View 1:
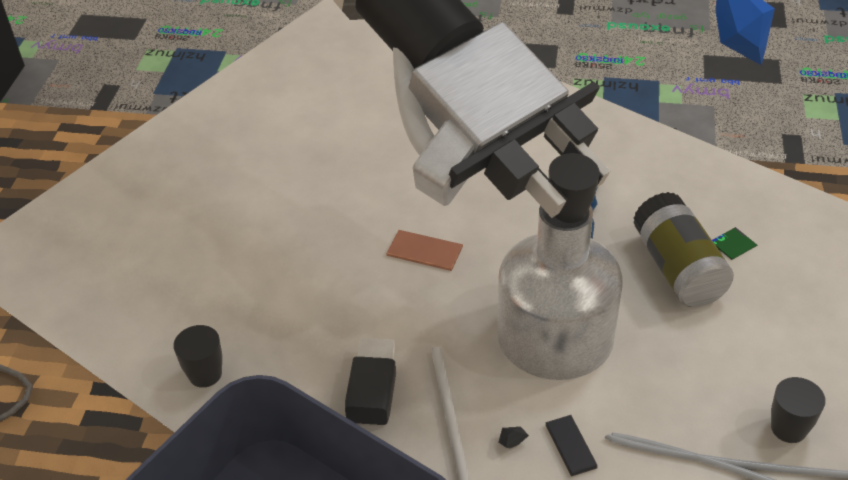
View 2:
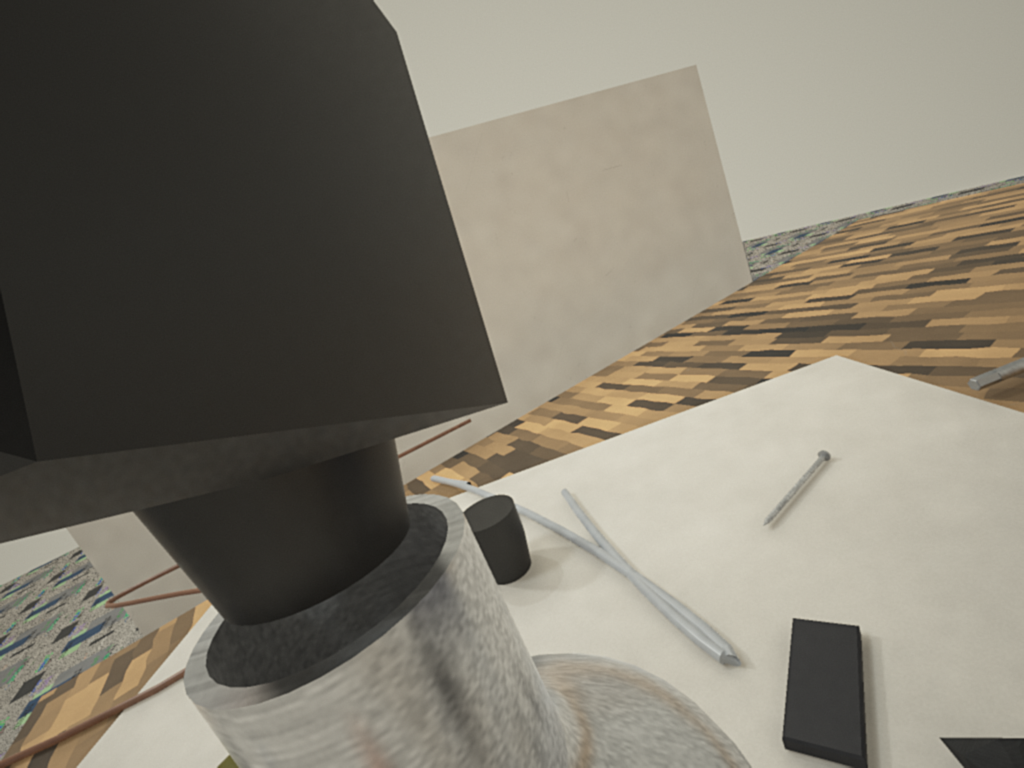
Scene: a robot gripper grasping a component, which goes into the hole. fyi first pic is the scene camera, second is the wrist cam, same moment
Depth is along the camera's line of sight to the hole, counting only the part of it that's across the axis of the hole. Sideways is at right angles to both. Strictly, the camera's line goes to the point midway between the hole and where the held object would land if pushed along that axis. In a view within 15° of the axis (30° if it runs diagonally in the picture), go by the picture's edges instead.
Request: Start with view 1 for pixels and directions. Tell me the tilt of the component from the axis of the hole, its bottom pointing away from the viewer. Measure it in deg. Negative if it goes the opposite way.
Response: 5

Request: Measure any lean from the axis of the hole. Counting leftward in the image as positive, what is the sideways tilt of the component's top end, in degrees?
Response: -2°

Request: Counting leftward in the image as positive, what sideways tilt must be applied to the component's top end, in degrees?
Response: 2°

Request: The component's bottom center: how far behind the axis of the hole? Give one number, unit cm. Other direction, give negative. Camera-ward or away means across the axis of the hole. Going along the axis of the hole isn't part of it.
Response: 0.04
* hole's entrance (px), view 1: [565, 211]
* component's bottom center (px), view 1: [569, 209]
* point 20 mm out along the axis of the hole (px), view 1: [568, 186]
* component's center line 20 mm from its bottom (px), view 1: [572, 186]
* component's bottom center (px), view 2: [321, 558]
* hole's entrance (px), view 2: [334, 576]
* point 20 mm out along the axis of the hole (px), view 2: [246, 420]
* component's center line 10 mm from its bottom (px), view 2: [287, 479]
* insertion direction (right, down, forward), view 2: [0.37, 0.90, 0.25]
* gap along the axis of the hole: 0.20 cm
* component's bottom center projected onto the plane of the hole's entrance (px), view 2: [329, 572]
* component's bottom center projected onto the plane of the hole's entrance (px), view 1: [569, 211]

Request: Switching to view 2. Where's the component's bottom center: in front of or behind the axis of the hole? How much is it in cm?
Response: 0.18 cm behind

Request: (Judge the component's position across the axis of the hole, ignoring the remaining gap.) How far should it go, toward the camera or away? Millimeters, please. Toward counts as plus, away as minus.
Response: +1.8 mm
